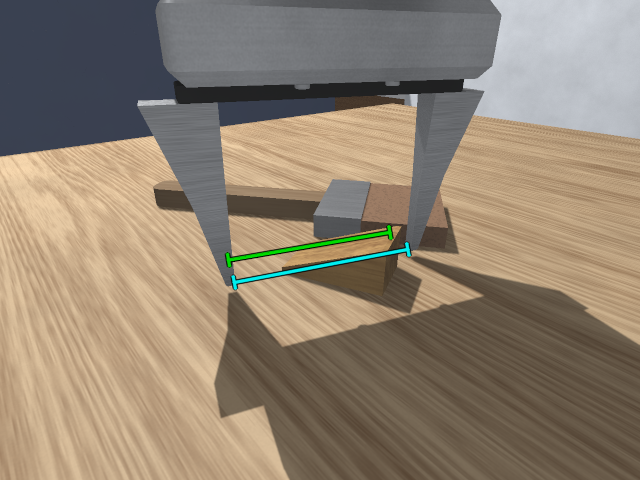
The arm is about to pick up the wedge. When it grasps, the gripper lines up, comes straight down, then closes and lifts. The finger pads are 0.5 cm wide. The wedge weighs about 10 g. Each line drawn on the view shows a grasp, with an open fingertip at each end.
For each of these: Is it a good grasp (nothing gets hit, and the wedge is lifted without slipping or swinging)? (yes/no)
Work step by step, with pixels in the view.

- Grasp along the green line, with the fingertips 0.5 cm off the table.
Open fingertips: [228, 260] and [389, 232]
Way in: a finger hits the paintbrush at [388, 219].
Answer: no
